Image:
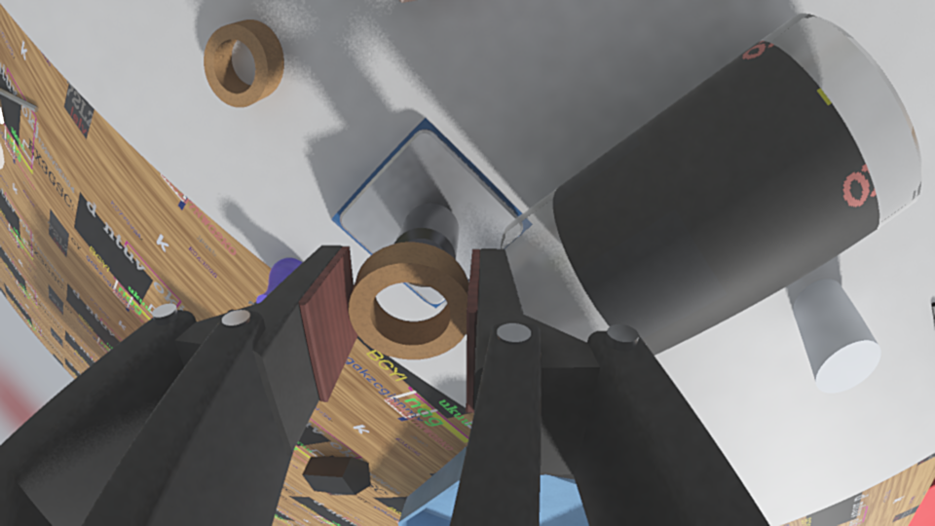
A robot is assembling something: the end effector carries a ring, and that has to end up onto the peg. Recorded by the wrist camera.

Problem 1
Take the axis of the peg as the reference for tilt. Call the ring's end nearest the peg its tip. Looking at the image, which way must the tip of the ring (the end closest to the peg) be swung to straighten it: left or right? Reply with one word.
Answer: right

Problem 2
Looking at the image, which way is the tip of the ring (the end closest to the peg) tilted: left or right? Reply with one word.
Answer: left

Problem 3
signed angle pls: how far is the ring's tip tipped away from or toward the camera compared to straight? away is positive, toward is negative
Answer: -5°

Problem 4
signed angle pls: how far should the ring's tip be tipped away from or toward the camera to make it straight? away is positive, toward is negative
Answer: +5°

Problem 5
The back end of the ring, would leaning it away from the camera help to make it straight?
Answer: No

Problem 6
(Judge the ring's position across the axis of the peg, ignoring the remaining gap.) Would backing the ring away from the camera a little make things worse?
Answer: Yes

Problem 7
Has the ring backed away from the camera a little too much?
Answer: Yes

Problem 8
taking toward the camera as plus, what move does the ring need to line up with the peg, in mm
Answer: +5 mm
